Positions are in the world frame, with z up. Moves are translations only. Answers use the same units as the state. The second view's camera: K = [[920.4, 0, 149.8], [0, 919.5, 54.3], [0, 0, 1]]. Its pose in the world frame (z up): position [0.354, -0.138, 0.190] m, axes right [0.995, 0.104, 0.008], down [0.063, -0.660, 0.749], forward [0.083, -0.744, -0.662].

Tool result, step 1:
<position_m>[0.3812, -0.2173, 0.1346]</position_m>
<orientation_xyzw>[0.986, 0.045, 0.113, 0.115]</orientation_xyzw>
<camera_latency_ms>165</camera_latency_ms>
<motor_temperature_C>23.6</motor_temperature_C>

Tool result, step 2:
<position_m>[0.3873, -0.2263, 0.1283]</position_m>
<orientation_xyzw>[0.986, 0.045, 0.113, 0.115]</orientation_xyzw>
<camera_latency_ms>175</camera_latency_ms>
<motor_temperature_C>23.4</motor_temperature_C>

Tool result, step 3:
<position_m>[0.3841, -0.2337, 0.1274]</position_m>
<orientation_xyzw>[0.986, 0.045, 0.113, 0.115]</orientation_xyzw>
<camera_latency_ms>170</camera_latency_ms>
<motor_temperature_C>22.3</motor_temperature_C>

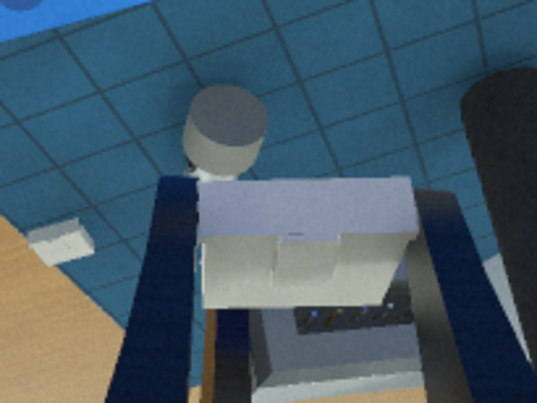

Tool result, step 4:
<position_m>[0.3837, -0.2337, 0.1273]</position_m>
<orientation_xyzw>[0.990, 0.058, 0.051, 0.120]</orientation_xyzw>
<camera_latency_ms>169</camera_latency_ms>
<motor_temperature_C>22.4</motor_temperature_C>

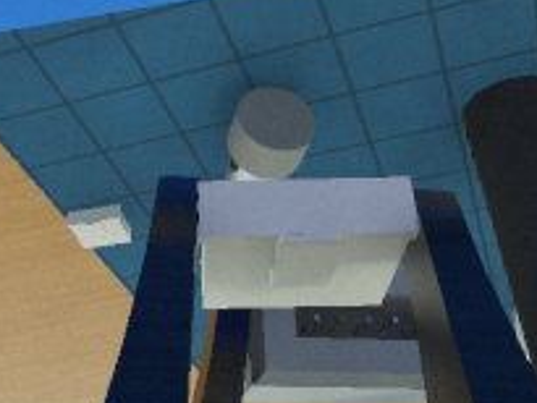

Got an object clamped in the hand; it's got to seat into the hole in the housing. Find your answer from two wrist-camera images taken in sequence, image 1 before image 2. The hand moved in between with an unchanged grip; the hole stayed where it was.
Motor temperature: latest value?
22.4 C
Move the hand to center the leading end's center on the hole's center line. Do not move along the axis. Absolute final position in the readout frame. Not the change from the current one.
[0.4003, -0.2336, 0.1269]
